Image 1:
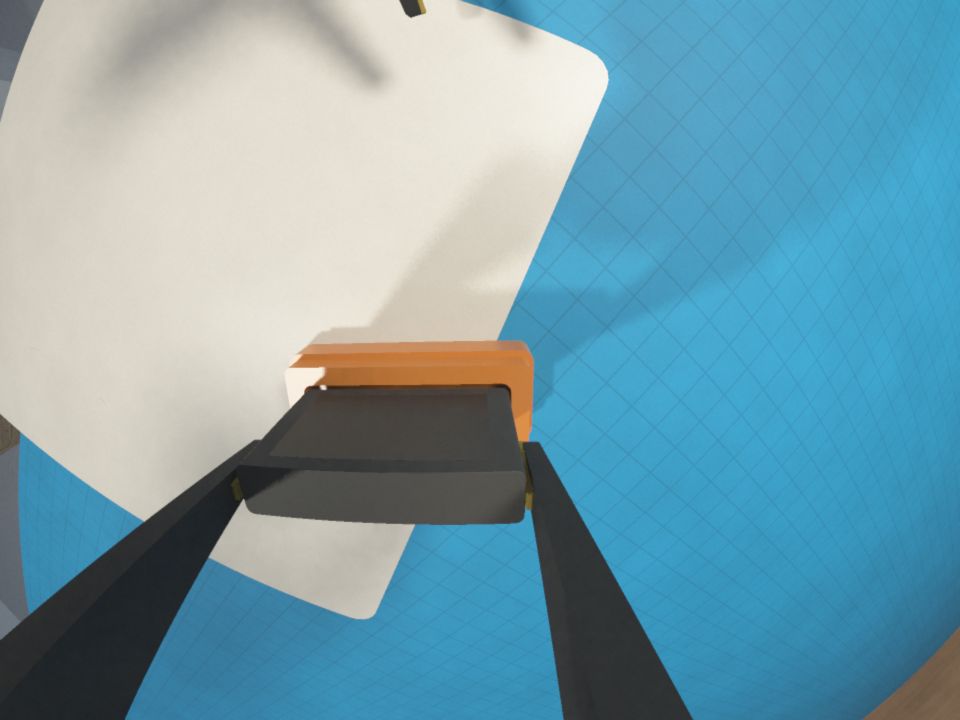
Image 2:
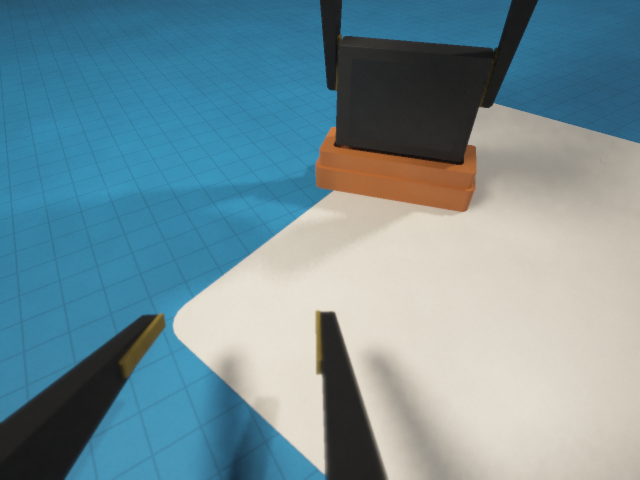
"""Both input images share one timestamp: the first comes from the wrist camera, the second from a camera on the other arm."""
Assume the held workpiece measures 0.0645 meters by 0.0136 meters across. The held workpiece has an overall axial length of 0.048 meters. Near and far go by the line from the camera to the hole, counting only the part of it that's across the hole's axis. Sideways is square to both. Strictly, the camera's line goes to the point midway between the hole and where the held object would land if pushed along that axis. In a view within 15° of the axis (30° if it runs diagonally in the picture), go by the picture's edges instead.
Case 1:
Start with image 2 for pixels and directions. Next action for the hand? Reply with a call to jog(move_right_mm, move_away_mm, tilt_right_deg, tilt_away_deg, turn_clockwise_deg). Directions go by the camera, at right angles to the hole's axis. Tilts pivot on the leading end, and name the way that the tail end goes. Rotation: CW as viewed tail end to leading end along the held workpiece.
jog(0.0, 0.0, 0, 0, 0)
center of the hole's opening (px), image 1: [404, 408]
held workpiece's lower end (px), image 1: [404, 409]
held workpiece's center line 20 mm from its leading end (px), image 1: [393, 439]
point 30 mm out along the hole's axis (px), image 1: [387, 455]
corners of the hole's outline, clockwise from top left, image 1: [302, 385], [511, 383], [510, 429], [309, 429]
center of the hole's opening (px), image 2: [397, 148]
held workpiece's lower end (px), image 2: [398, 146]
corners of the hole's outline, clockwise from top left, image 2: [339, 132], [464, 149], [464, 165], [332, 146]
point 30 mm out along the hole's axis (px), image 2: [407, 90]
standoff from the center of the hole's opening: 1.1 mm
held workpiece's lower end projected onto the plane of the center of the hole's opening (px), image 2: [397, 148]
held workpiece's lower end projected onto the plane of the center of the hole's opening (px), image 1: [404, 408]
